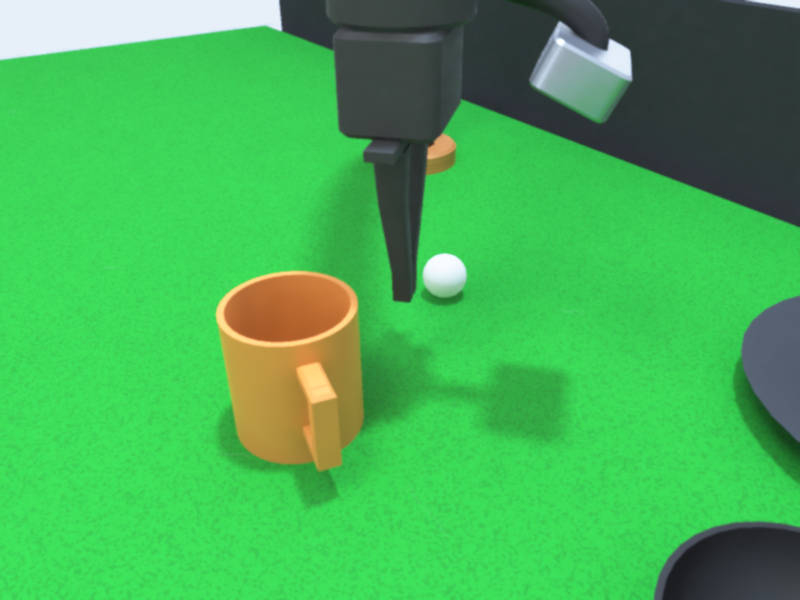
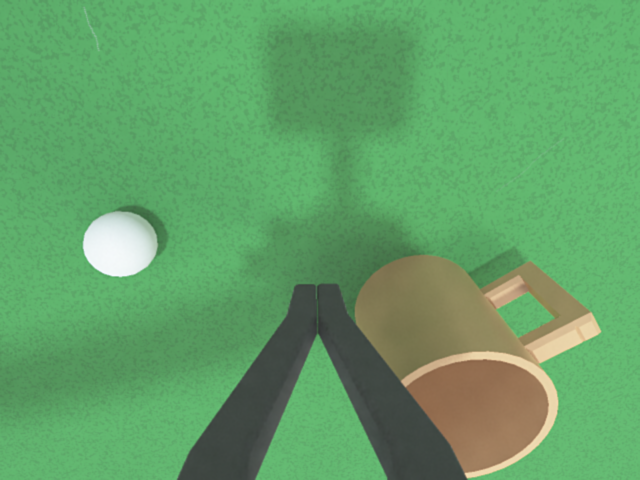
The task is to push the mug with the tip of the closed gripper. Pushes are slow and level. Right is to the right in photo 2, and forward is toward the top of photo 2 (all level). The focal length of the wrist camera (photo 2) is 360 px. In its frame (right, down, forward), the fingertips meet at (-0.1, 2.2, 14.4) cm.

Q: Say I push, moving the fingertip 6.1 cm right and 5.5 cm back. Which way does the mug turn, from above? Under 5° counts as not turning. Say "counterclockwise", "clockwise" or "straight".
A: counterclockwise

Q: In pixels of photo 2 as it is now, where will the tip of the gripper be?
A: (447, 393)

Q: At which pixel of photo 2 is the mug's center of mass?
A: (442, 341)
